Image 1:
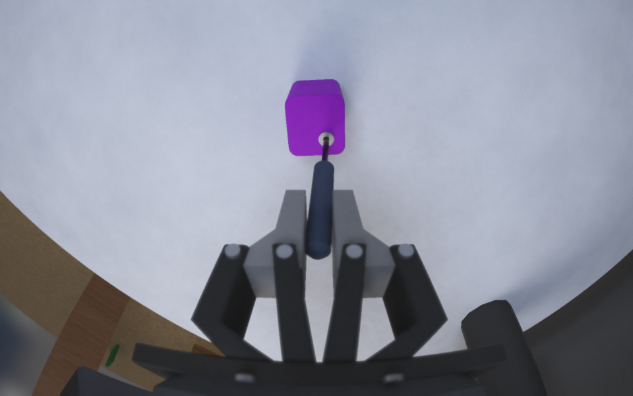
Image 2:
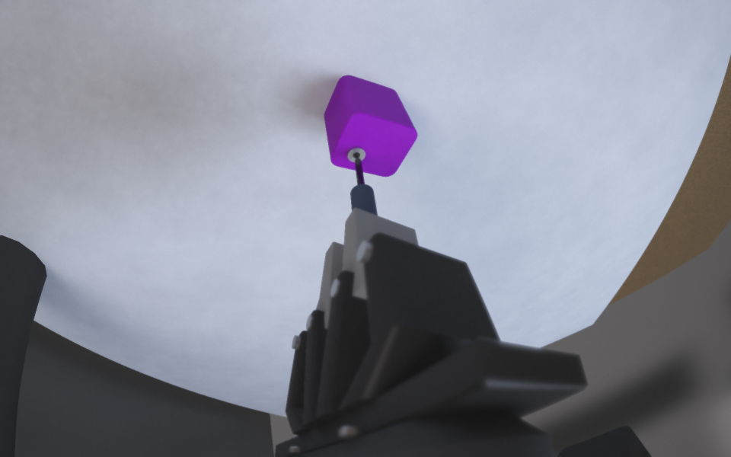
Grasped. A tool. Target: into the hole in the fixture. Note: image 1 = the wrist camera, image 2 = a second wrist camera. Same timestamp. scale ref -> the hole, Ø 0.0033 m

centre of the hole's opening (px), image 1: [326, 139]
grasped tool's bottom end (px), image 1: [326, 138]
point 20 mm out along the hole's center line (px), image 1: [327, 156]
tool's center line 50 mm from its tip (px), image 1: [321, 204]
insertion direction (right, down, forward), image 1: [0.00, -0.56, 0.83]
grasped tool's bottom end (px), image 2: [357, 156]
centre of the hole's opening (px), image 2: [356, 155]
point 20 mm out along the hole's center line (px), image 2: [364, 186]
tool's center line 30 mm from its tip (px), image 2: [362, 199]
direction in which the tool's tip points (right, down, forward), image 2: [-0.09, -0.69, 0.71]
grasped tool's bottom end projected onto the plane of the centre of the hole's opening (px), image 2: [357, 155]
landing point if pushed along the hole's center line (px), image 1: [326, 138]
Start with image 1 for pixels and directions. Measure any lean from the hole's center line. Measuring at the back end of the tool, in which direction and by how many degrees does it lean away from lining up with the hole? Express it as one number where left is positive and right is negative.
+3.7°
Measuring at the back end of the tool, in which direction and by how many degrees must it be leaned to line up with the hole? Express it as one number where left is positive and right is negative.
-3.7°
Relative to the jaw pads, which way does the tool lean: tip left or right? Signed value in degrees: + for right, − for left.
3.4
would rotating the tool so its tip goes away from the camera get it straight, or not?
yes
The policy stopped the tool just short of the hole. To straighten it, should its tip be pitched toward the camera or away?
Its tip should be pitched away from the camera.
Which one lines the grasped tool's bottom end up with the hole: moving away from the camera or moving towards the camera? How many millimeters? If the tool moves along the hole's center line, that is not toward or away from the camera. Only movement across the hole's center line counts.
away, 0.4 mm
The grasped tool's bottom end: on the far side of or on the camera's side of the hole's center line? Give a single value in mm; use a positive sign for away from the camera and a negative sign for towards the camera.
-0.4
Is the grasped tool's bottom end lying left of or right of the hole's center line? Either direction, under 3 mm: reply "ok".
ok
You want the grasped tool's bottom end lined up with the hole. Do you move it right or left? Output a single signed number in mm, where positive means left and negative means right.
0.1
